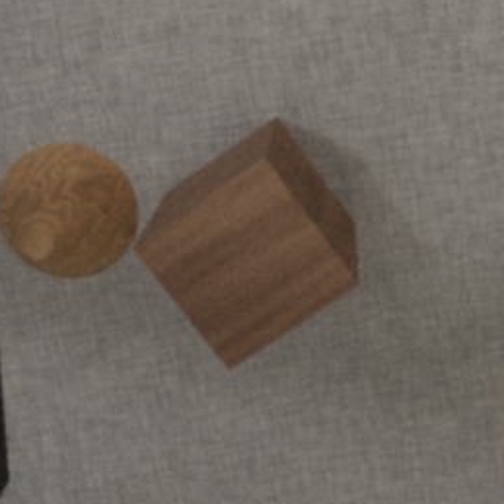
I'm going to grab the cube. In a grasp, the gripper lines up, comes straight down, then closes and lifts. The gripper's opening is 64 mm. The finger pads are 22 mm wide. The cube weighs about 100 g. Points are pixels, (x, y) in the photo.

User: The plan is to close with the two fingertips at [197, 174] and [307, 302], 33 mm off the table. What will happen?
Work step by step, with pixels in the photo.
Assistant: Way in: clear.
The fingers overlap it by 23 mm from their tips.
Width at the pads: 56 mm
Once gripped, the pads press on it head-on.
Weight: about 100 g
Center of mass: [254, 234], 1 mm horizontally from the middle of where it's gripped
The pads can hold that.
Answer: It's held firmly, and lifts cleanly.
